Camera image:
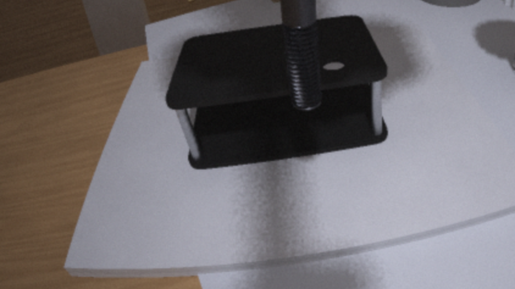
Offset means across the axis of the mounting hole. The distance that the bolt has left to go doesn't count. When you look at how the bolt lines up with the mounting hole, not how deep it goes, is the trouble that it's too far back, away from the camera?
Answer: No
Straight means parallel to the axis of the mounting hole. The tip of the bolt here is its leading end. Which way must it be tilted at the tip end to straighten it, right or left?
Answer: right
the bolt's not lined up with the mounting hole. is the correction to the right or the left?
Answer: to the right
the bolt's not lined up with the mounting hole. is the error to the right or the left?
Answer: to the left
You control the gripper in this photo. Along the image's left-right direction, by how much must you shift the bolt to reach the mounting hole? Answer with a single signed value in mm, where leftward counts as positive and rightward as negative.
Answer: -11.4 mm
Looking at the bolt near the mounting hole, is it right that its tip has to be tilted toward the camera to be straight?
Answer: Yes
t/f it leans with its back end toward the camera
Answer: true
